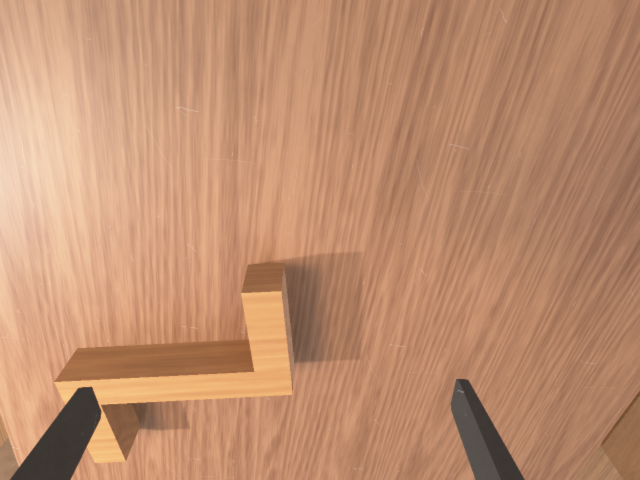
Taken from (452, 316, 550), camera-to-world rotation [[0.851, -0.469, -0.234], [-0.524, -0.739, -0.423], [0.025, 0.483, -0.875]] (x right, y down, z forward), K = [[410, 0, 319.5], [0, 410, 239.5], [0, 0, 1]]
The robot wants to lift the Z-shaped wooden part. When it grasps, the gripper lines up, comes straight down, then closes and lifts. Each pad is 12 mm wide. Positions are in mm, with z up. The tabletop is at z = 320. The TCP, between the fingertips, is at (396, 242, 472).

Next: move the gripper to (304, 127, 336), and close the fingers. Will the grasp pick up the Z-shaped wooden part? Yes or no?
No

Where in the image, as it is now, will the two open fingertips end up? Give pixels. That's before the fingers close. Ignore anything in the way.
(208, 385) and (341, 382)

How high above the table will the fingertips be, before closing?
16 mm
